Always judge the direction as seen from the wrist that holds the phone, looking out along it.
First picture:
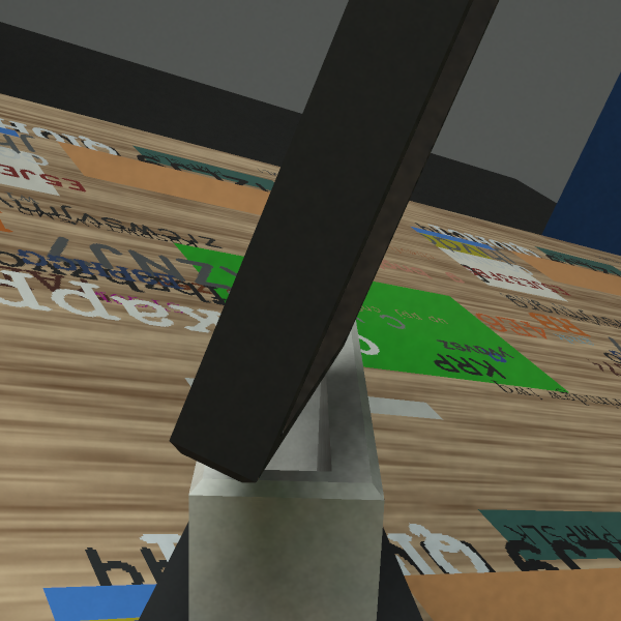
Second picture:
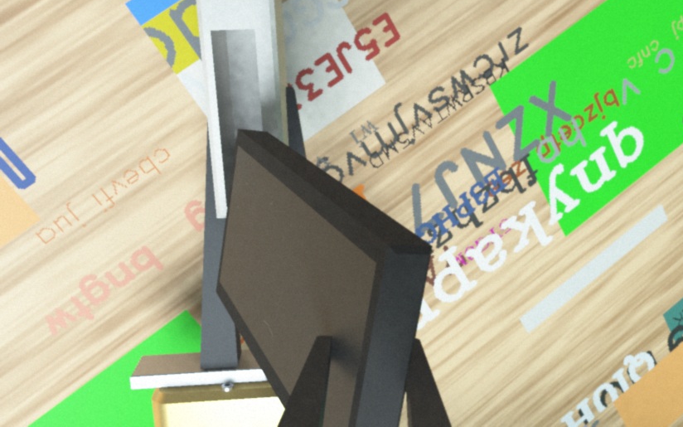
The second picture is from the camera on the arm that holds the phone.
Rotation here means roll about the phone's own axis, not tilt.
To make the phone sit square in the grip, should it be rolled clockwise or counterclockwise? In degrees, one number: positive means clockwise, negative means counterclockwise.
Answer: -8

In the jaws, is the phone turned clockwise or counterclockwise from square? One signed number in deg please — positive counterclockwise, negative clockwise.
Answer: -8
